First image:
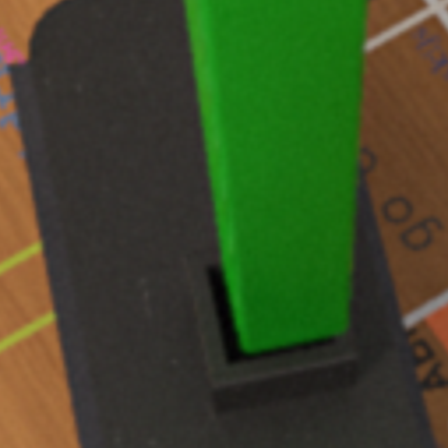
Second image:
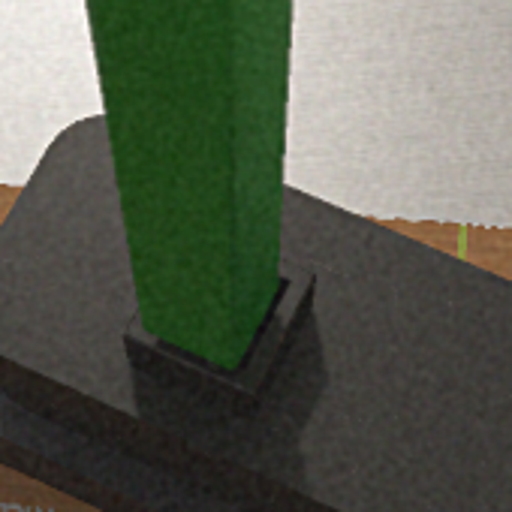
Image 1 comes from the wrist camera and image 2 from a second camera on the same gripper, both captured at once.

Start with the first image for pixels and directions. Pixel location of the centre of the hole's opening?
[269, 304]
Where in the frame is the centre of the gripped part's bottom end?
[285, 293]
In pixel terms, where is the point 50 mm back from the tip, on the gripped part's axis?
[274, 72]
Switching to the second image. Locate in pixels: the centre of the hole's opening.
[219, 303]
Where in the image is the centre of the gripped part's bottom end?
[210, 305]
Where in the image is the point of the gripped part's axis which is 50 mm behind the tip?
[197, 85]
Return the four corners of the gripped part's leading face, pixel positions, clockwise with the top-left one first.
[186, 241], [280, 283], [234, 371], [139, 328]
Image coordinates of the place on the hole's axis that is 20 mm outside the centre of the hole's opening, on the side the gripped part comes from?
[217, 232]
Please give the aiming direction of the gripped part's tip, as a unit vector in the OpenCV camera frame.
[0.00, 0.25, 0.97]
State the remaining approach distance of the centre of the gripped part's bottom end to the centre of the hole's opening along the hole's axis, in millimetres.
3.1 mm
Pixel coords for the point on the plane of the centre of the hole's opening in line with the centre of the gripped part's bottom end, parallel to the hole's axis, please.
[210, 315]
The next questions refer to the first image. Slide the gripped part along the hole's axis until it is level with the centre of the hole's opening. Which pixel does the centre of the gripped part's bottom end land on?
[285, 303]
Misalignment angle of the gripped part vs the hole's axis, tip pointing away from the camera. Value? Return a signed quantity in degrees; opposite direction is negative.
0.0
